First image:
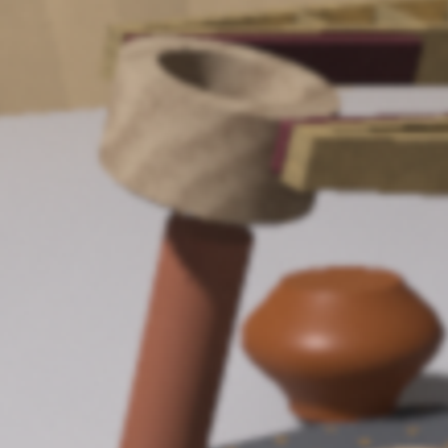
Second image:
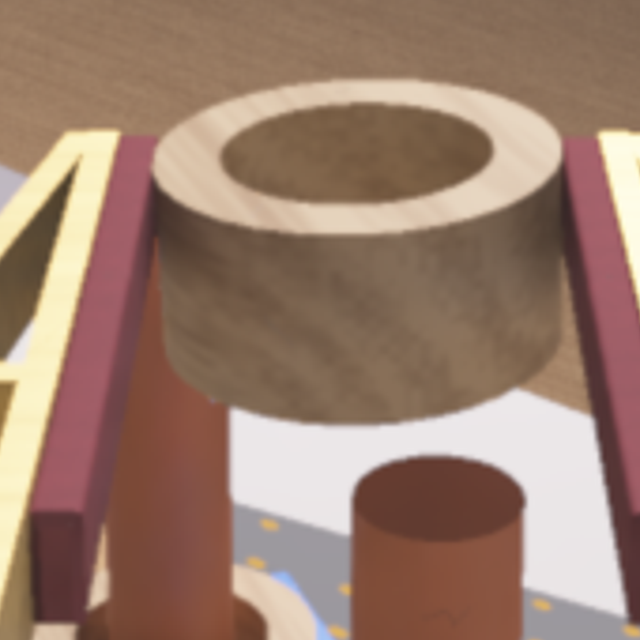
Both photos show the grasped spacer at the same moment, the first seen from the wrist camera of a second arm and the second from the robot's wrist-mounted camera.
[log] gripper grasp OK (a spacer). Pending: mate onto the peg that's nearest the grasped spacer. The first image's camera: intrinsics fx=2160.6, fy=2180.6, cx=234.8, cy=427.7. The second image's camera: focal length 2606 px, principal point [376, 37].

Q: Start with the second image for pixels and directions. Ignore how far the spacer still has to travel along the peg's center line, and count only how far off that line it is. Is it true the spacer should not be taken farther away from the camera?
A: Yes
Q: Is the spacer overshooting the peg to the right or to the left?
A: left
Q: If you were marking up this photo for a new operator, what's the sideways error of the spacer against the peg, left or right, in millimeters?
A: Left, 4.0 mm
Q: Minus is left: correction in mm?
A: 4.0 mm
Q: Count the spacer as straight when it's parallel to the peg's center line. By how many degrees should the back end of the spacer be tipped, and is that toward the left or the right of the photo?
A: 2°, toward the right.
